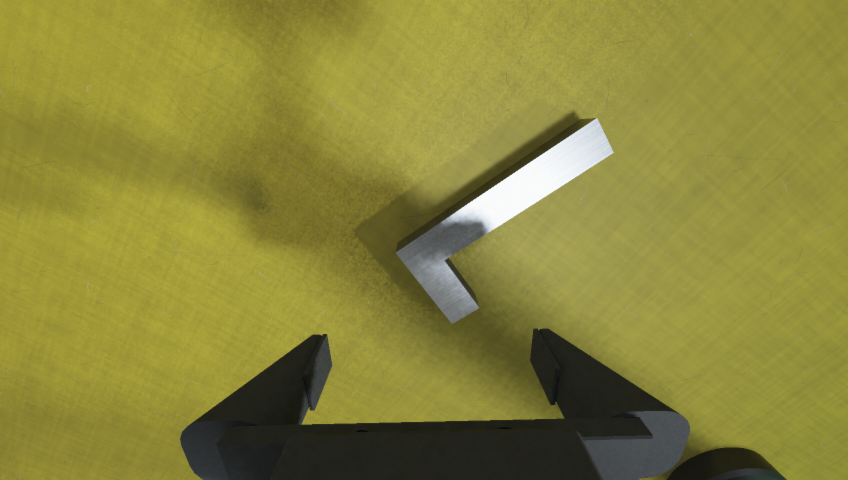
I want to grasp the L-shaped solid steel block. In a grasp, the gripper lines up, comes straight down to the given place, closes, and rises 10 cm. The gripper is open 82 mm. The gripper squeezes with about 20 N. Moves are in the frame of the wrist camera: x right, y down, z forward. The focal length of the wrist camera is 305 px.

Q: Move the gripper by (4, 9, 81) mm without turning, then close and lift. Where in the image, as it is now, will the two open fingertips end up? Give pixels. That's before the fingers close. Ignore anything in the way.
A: (372, 320) and (494, 316)

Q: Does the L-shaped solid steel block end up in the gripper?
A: No.
